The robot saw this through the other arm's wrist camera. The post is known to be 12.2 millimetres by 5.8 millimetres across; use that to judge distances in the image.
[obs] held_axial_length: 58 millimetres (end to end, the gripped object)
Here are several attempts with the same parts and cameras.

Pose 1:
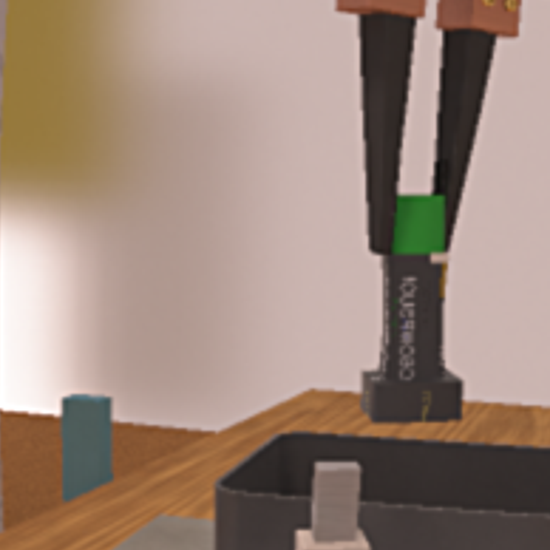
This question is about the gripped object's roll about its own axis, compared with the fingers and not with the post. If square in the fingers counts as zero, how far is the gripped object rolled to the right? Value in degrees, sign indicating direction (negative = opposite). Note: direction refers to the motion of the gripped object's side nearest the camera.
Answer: -25
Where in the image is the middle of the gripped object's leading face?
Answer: [410, 414]
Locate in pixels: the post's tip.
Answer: [337, 466]
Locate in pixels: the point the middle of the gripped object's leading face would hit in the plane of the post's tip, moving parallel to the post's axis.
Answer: [404, 486]

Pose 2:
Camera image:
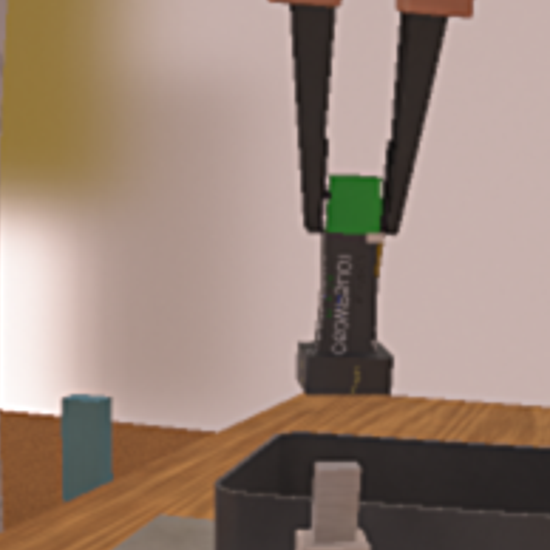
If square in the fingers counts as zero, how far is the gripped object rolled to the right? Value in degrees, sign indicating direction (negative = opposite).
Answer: 0
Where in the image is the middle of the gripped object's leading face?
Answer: [342, 386]
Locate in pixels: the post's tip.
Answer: [337, 466]
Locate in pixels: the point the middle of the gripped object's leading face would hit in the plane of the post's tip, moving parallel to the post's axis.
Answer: [337, 466]

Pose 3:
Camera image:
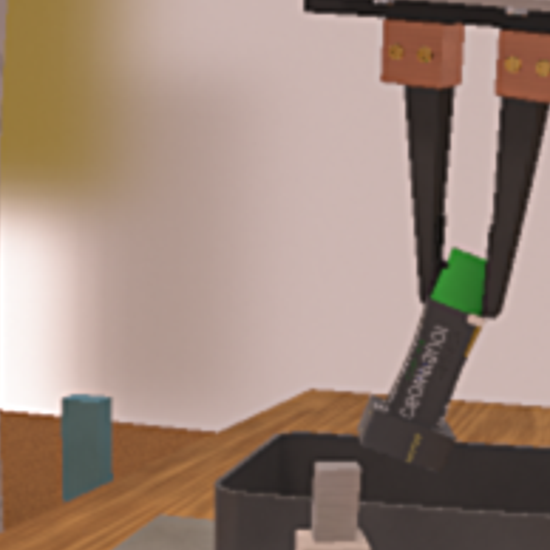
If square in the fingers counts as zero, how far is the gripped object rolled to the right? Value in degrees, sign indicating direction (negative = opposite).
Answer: 31
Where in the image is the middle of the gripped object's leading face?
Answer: [398, 450]
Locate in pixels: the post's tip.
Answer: [337, 466]
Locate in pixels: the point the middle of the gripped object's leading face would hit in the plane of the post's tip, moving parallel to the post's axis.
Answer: [396, 473]

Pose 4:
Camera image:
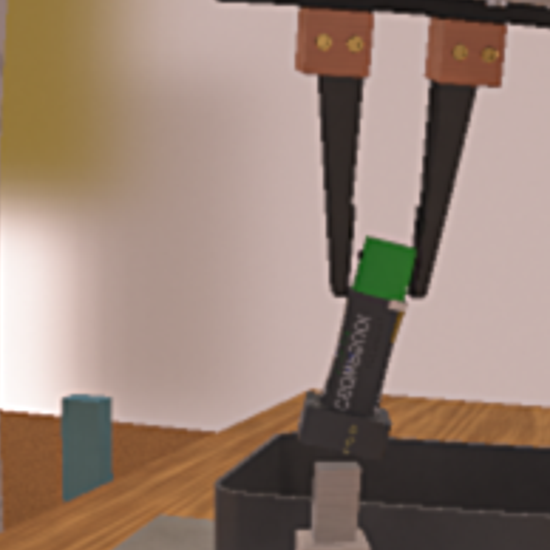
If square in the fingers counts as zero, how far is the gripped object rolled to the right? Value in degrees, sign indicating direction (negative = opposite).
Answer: -9
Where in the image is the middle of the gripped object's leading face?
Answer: [339, 442]
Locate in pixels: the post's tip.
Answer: [337, 466]
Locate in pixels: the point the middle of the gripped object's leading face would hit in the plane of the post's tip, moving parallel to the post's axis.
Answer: [337, 466]
